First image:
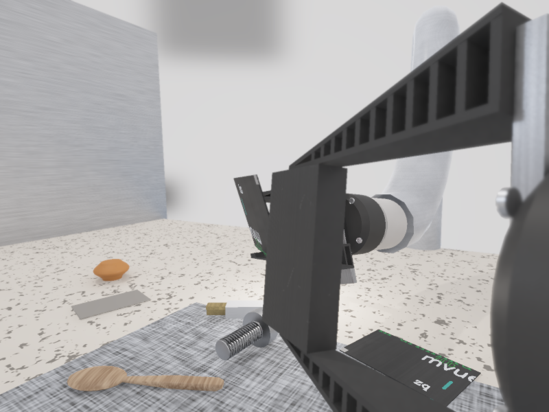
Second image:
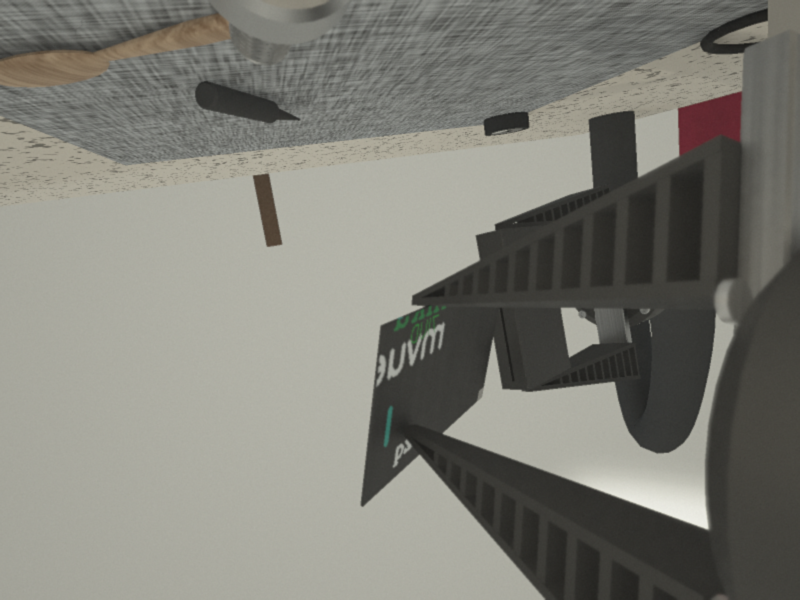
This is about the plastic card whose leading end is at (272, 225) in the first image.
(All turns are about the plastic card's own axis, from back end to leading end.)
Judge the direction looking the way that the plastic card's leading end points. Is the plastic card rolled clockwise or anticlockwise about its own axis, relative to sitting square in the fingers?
clockwise
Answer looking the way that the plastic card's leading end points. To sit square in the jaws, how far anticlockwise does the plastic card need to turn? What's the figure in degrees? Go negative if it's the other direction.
13
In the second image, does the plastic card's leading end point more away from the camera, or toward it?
away
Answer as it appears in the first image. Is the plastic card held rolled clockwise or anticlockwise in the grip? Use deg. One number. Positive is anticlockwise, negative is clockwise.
13
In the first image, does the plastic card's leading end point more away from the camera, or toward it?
toward
